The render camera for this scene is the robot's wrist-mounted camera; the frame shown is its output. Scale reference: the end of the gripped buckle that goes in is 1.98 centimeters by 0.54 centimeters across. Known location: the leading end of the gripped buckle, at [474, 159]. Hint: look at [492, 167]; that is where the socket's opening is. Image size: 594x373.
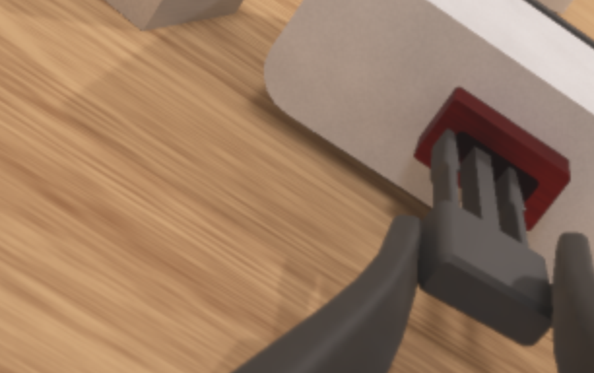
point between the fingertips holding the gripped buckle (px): [487, 262]
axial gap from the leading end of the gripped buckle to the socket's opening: 1.6 mm
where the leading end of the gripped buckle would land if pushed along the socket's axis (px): [474, 156]

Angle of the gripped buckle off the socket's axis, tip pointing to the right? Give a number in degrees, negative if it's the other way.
-7

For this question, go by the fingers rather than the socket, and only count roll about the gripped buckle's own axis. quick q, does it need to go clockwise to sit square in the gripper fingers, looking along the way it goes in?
no

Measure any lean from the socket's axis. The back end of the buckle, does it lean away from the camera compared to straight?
Yes

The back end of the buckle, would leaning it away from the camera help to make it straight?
No

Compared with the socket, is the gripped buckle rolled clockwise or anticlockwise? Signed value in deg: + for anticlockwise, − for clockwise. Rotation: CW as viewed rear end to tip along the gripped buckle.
-2

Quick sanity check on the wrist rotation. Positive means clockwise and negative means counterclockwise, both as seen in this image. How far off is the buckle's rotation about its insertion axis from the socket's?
2°

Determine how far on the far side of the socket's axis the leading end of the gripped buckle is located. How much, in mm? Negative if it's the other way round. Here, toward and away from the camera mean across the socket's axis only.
-1.9
